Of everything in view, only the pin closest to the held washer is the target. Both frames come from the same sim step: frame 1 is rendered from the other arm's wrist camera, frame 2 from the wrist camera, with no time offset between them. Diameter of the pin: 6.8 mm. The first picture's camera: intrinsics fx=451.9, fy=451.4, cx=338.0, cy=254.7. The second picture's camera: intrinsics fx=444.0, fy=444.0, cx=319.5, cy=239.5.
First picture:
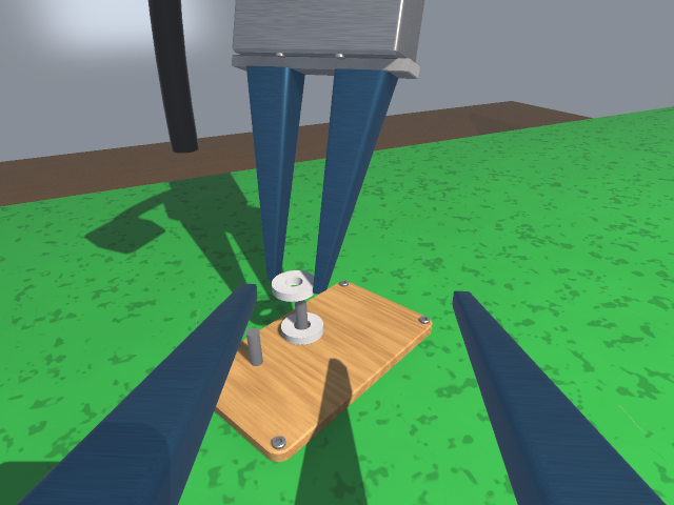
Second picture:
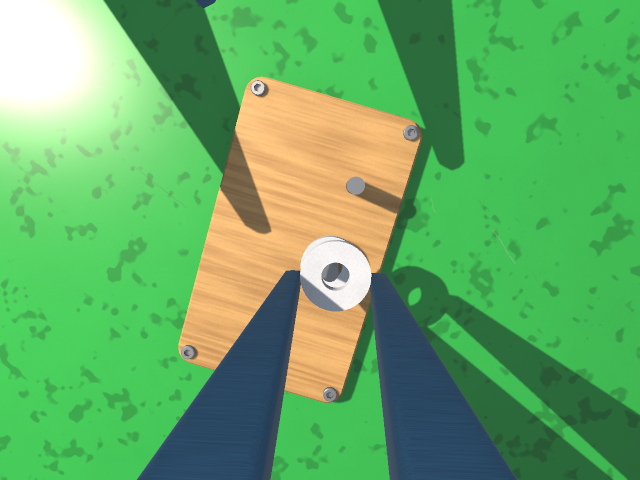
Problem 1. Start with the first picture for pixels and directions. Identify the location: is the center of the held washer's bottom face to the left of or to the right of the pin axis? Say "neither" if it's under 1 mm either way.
Left
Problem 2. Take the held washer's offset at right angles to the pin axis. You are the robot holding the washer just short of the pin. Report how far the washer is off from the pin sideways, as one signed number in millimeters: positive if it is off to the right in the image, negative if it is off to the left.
-2.8 mm
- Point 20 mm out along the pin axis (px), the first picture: (298, 273)
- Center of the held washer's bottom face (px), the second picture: (335, 273)
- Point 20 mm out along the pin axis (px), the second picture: (328, 284)
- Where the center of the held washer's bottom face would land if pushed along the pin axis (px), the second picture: (335, 269)
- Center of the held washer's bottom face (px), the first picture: (294, 289)
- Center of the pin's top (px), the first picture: (300, 303)
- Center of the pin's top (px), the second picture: (329, 273)
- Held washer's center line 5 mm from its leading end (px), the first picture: (293, 282)
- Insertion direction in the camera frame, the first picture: [0.02, 0.88, 0.48]
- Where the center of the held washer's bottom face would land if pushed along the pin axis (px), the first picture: (295, 303)
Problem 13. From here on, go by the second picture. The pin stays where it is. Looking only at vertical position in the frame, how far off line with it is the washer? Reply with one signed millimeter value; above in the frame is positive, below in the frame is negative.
+1.6 mm
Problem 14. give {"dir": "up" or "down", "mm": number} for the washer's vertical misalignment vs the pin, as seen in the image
{"dir": "up", "mm": 1.6}
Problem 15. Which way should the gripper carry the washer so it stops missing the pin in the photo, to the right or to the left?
It should carry it to the left.
